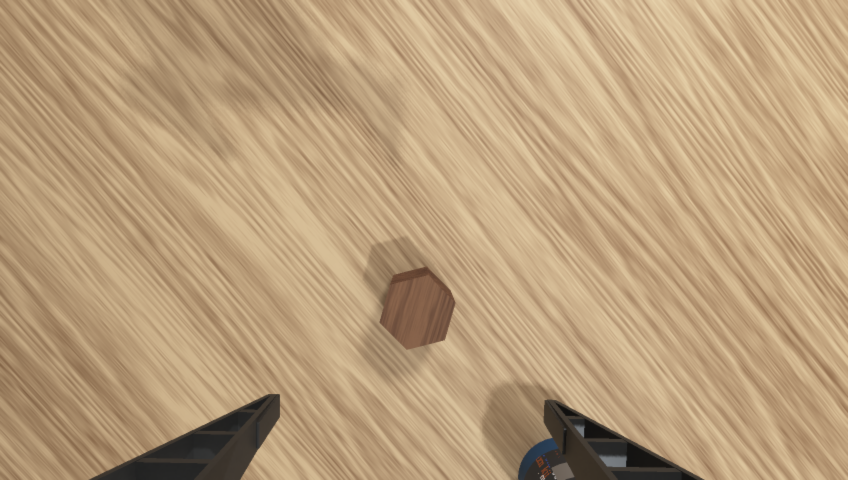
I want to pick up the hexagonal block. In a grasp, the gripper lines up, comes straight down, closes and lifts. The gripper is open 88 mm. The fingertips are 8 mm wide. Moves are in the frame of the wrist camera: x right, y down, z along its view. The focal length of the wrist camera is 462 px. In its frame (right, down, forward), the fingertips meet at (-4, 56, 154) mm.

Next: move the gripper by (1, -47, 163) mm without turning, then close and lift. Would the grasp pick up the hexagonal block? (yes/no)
no
